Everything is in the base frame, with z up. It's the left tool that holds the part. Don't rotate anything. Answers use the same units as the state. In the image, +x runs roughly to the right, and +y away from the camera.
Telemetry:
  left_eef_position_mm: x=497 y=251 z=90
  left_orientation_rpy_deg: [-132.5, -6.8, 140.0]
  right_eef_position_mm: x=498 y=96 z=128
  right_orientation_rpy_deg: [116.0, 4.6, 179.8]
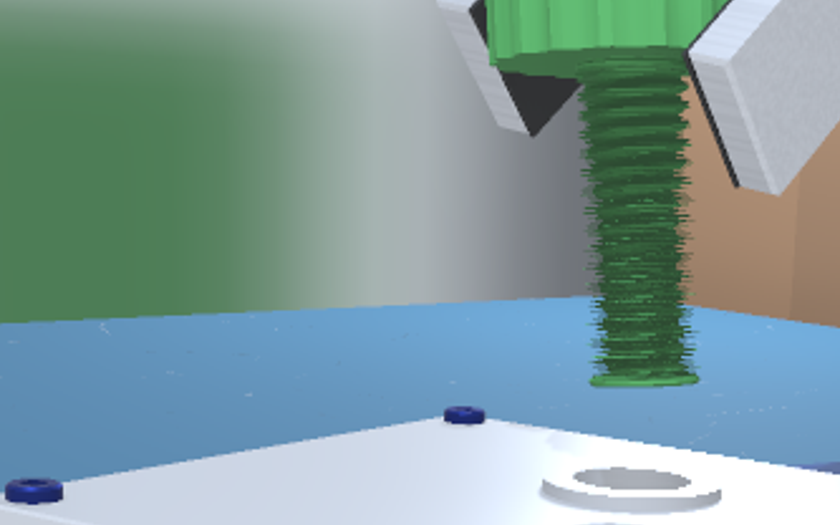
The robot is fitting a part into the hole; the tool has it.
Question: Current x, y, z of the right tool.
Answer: x=498 y=96 z=128
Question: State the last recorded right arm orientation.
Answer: [116.0, 4.6, 179.8]
